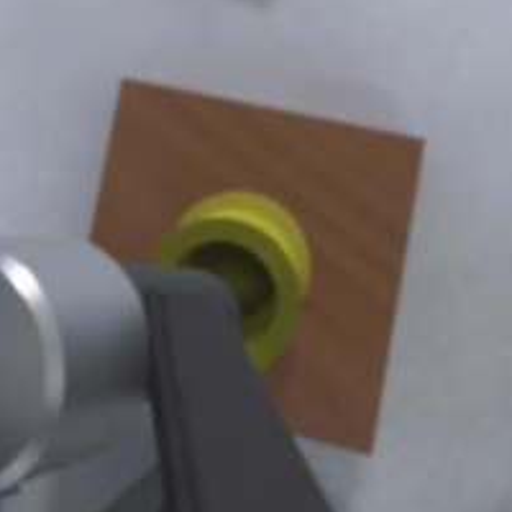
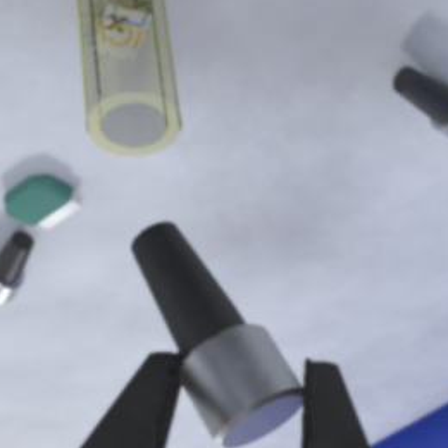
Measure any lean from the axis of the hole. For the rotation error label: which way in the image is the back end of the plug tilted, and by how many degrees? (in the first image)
Left, 21°
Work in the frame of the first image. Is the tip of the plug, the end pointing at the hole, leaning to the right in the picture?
Yes
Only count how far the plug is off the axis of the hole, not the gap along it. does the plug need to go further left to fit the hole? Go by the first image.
no
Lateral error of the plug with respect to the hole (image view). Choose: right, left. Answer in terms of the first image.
Left
